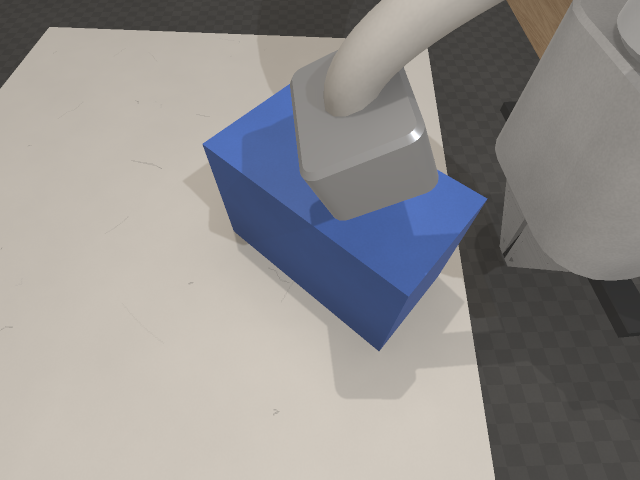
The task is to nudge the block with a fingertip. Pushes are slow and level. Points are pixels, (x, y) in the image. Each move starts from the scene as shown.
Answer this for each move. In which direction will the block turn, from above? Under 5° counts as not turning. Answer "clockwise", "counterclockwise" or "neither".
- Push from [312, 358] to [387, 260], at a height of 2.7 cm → counterclockwise
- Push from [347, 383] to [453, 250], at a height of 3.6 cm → counterclockwise
